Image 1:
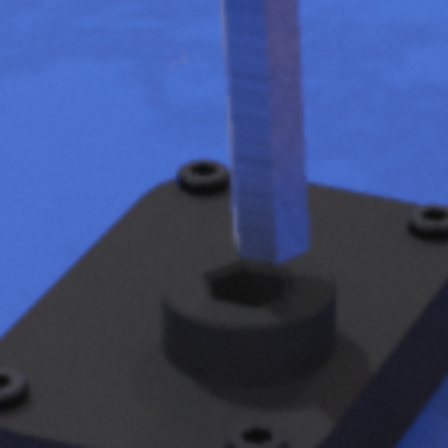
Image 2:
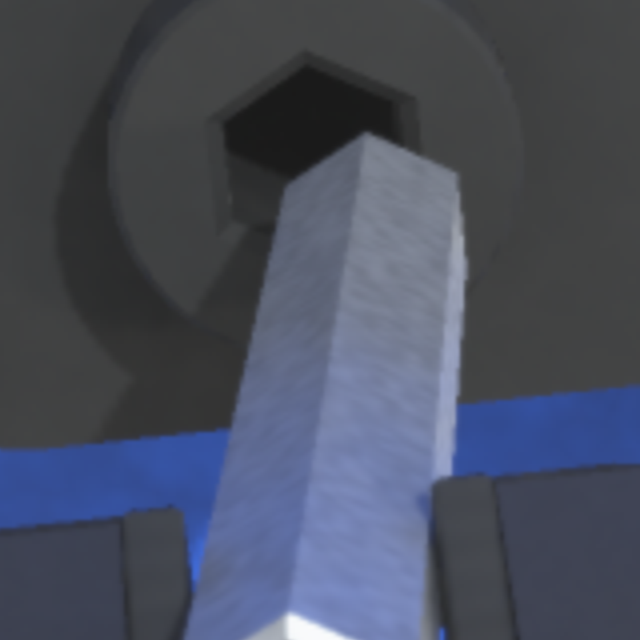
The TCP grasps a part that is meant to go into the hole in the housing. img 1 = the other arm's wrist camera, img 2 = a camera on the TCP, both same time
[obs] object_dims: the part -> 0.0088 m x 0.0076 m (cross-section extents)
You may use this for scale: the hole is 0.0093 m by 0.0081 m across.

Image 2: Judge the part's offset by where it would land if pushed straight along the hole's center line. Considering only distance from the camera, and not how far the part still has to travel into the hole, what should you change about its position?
Move it closer to the camera

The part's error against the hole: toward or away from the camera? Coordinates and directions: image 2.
Away

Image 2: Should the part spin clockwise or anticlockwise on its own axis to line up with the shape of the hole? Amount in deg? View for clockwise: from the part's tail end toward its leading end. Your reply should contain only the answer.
0 deg

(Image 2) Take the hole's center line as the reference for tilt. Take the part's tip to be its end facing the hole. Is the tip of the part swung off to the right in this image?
Yes.

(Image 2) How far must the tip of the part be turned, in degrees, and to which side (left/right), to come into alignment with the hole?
6 degrees, left

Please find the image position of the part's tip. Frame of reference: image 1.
[271, 245]

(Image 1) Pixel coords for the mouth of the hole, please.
[249, 283]

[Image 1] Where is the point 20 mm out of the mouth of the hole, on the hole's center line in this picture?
[248, 119]

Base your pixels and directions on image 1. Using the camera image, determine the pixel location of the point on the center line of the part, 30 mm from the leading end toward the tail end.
[259, 7]

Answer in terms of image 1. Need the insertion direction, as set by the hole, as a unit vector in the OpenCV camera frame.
[-0.09, 0.87, 0.48]

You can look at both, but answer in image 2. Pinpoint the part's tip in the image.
[376, 223]

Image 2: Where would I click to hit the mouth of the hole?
[316, 167]

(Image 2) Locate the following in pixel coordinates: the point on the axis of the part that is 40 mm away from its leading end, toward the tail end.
[323, 588]

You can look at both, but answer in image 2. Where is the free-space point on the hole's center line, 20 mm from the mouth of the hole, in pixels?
[337, 311]

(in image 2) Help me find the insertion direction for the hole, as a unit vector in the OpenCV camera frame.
[-0.03, -0.31, 0.95]

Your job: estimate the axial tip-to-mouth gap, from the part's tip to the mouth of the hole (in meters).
0.0039 m

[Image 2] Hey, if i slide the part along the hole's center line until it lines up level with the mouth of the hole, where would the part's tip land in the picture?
[371, 197]

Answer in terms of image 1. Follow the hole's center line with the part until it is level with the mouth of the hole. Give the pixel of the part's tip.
[272, 276]

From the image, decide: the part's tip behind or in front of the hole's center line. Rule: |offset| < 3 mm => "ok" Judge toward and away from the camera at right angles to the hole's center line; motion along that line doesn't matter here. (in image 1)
ok
